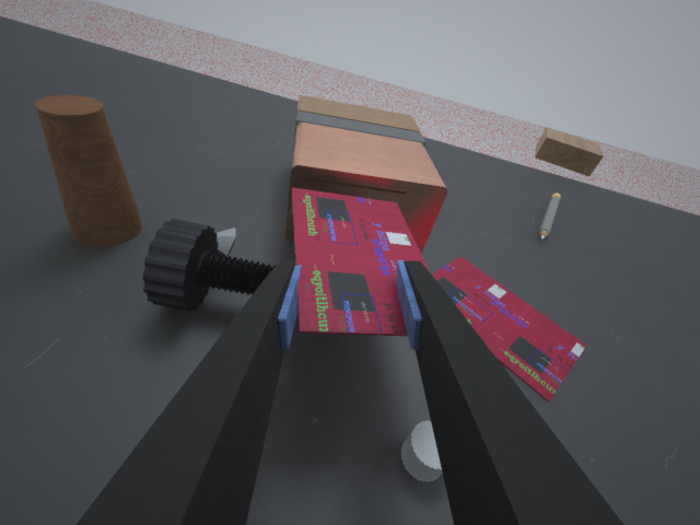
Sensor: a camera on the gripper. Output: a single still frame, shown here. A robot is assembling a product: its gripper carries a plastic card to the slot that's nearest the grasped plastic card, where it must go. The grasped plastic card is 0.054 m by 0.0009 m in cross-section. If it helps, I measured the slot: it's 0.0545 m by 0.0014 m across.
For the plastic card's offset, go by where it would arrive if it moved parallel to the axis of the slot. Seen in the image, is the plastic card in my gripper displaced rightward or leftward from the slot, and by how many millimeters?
Leftward, 6.0 mm

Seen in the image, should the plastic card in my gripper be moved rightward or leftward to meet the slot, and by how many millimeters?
Rightward, 6.0 mm

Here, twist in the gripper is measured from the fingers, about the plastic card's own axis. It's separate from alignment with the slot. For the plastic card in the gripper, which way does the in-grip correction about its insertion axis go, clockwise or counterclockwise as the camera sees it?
counterclockwise

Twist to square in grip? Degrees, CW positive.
-14°

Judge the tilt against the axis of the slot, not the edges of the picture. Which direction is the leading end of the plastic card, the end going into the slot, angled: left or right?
left

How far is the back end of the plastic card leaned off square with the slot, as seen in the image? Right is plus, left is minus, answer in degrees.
5°

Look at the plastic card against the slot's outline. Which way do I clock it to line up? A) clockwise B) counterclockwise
B

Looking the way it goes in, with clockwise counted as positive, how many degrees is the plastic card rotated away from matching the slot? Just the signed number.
+3

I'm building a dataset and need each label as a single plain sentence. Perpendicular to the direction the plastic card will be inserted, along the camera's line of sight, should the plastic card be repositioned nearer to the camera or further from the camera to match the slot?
It should be repositioned further from the camera.

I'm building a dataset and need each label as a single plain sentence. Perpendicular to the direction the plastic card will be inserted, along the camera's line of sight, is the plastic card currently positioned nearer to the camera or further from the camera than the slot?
It is positioned nearer to the camera.
